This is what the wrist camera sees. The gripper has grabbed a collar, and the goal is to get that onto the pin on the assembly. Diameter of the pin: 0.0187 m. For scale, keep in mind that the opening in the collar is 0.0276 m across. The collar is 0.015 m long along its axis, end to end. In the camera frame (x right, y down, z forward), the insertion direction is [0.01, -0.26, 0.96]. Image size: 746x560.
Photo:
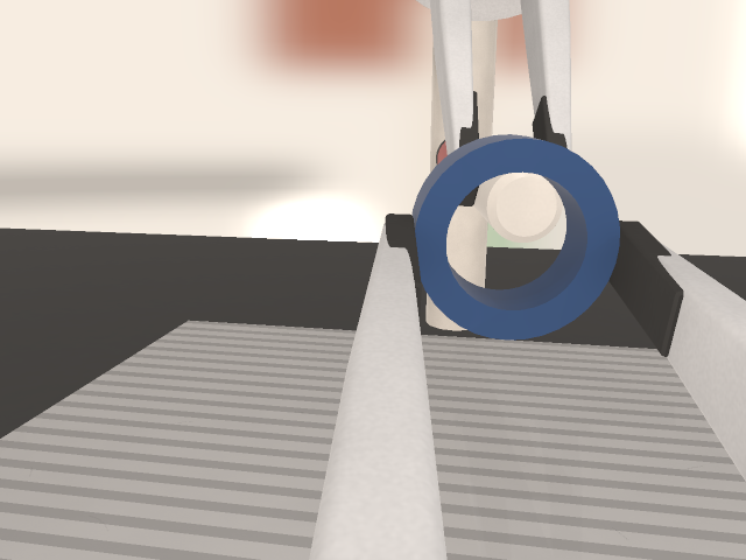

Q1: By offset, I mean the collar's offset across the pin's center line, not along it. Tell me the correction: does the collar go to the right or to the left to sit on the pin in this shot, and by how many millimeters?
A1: To the right, 8.9 millimeters

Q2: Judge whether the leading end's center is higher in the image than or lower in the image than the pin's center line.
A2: Lower

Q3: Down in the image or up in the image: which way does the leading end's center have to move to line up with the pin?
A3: Up
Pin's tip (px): (526, 207)
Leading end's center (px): (502, 228)
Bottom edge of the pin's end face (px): (524, 236)
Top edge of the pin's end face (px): (528, 176)
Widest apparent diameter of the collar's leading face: 188 px
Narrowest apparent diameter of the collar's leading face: 178 px
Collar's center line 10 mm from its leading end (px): (511, 238)
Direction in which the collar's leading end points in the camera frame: [0.01, -0.26, 0.96]
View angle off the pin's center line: 15°
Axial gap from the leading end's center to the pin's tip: 18.0 mm
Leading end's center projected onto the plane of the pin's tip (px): (489, 214)
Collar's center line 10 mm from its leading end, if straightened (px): (511, 238)
